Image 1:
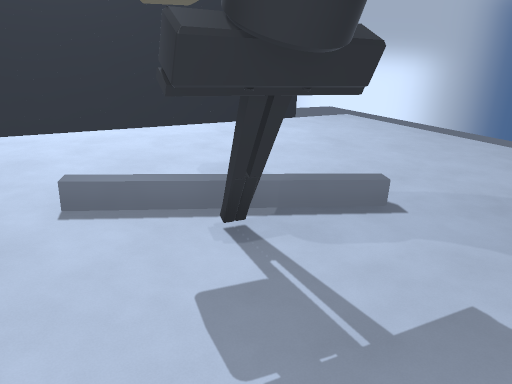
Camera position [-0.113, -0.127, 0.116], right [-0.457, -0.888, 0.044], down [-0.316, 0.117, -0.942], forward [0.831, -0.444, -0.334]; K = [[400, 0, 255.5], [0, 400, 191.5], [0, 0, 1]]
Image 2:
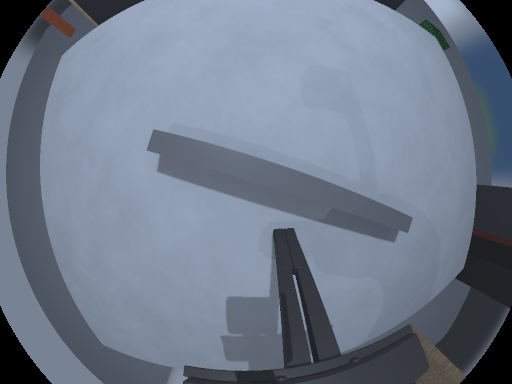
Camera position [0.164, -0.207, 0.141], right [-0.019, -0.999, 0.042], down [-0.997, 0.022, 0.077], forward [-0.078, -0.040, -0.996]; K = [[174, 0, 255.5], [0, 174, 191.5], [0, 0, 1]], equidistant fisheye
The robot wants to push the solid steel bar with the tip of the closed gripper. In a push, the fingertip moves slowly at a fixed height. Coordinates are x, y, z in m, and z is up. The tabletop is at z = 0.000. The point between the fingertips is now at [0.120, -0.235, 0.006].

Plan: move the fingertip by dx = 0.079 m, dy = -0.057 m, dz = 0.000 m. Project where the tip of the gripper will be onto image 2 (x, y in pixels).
[344, 138]

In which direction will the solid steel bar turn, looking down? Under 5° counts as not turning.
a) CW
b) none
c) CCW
c
